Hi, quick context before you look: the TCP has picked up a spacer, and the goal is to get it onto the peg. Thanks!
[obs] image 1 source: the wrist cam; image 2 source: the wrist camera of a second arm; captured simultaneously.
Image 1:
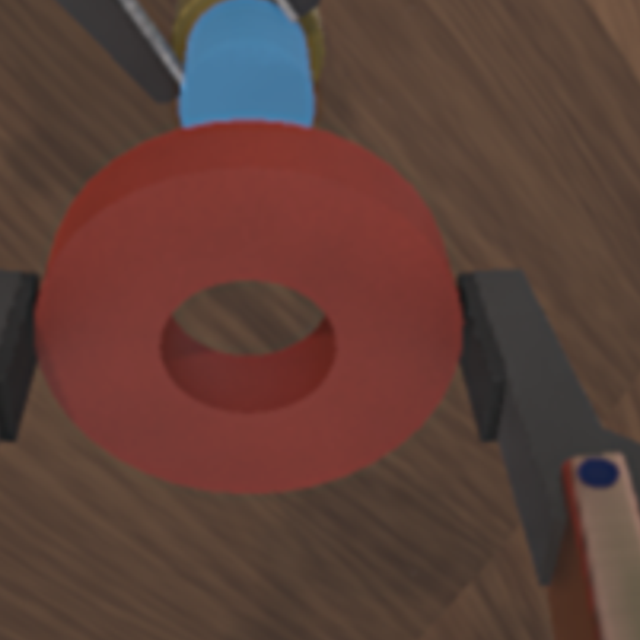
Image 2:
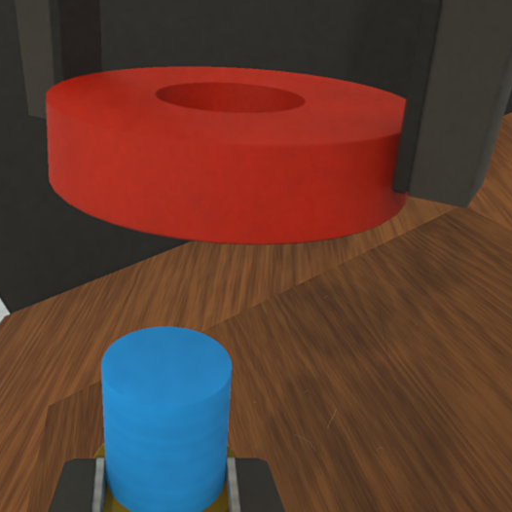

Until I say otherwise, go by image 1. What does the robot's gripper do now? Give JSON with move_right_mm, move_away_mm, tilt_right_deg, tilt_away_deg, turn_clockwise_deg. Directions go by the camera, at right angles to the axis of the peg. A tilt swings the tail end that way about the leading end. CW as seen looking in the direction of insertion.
{"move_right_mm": -0.3, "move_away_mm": -16.8, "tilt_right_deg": 0, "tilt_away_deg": -3, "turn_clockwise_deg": 0}
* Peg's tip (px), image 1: (246, 107)
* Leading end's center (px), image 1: (248, 293)
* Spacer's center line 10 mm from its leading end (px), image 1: (248, 336)
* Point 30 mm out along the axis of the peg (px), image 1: (246, 199)
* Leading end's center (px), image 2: (223, 174)
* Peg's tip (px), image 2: (166, 362)
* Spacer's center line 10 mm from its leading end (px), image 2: (228, 114)
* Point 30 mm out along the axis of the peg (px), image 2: (167, 192)
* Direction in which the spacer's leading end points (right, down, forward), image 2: [-0.03, 0.92, 0.39]
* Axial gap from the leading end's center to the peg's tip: 28 mm
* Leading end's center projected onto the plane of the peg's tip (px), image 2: (217, 316)
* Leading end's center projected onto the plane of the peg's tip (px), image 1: (248, 200)
